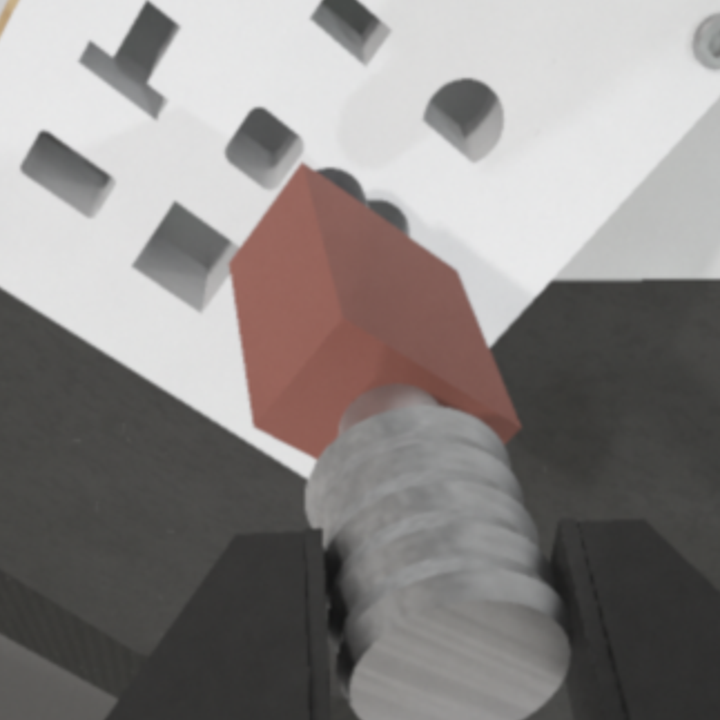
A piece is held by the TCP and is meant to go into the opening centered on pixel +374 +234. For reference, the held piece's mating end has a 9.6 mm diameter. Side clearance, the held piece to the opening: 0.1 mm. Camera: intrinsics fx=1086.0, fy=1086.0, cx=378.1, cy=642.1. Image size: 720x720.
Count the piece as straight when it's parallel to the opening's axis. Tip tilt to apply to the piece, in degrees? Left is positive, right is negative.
-6°

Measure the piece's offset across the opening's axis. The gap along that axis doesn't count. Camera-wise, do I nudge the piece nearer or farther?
farther

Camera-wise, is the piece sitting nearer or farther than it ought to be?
nearer

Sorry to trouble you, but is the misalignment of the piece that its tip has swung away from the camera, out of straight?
No

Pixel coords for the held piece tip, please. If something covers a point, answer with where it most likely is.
(327, 202)

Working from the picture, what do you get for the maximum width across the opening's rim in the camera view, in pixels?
71 px

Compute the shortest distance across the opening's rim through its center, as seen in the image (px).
69 px

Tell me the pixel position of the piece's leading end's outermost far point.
(330, 236)

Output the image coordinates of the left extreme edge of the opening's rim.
(339, 238)

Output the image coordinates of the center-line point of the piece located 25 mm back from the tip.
(358, 311)

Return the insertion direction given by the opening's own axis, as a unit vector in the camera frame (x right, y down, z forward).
[-0.05, -0.67, 0.74]

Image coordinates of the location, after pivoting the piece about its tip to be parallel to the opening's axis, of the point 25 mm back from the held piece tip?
(331, 286)

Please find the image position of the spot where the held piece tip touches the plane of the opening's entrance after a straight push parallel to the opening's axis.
(326, 178)
